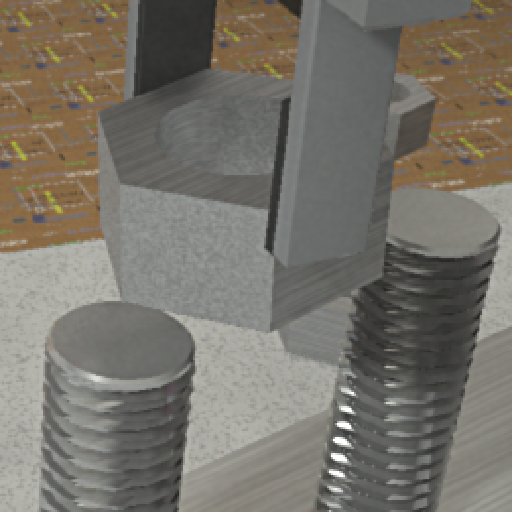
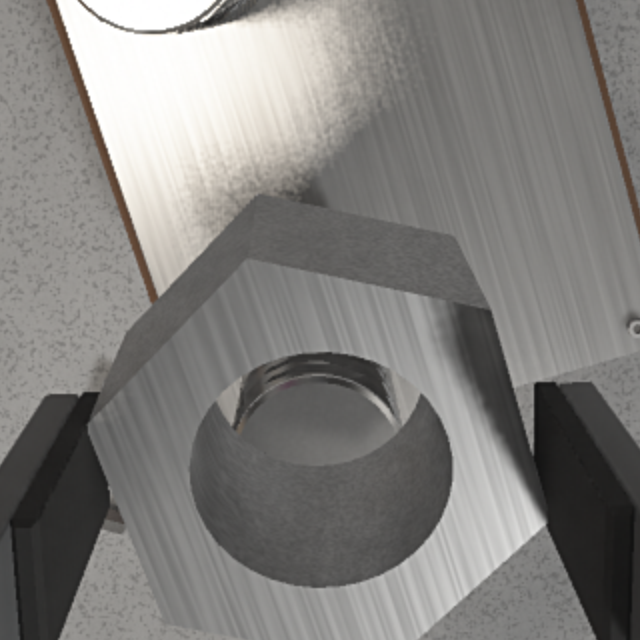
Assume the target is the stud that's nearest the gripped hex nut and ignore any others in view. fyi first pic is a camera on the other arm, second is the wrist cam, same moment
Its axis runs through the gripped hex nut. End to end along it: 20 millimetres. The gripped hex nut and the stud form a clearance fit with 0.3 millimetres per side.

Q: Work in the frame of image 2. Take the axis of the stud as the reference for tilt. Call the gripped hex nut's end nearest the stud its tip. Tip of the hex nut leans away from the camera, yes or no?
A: No
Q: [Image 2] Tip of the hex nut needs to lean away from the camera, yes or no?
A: Yes
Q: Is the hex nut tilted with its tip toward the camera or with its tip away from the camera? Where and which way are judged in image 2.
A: It's tilted 5° with its tip toward the camera.
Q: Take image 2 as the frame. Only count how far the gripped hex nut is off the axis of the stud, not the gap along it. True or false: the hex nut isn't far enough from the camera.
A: True
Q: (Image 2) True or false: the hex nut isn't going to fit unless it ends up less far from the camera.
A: False
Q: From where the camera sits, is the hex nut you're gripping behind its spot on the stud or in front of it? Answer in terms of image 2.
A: In front
